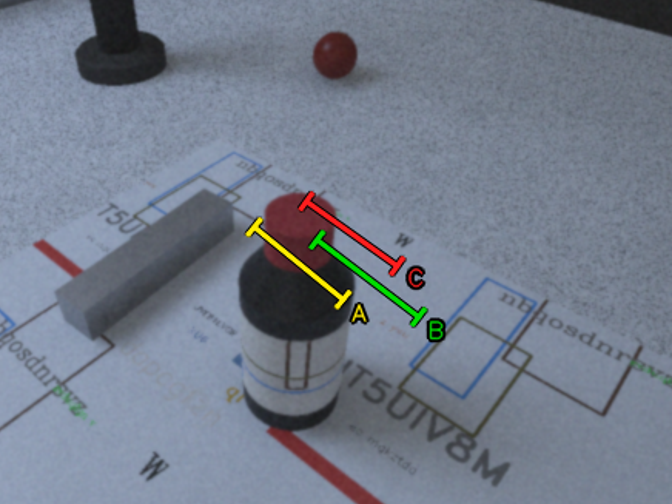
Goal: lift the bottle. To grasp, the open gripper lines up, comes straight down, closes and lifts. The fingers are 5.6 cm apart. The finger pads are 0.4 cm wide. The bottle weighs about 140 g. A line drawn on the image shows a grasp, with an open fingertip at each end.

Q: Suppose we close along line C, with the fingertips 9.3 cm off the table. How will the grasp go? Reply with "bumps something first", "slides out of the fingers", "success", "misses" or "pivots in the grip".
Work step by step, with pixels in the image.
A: Open fingertips: (306, 201) and (397, 266)
Way in: clear.
Between the pads: nothing. They close 1.0 cm to the side of it.
Answer: misses
